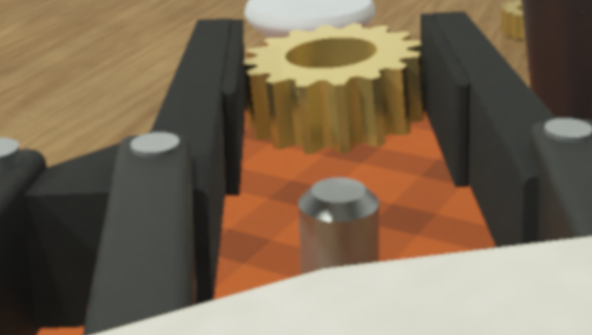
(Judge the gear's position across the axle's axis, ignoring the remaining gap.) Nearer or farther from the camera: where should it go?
nearer
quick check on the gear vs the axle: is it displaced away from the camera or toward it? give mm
away from the camera, 0.9 mm
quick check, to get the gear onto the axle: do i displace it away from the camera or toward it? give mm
toward the camera, 0.9 mm
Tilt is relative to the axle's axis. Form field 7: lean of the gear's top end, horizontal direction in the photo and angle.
Left, 4°
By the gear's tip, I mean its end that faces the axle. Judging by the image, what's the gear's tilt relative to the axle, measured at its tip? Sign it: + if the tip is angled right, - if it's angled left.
4°
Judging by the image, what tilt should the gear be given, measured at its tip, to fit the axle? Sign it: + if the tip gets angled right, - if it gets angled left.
-4°
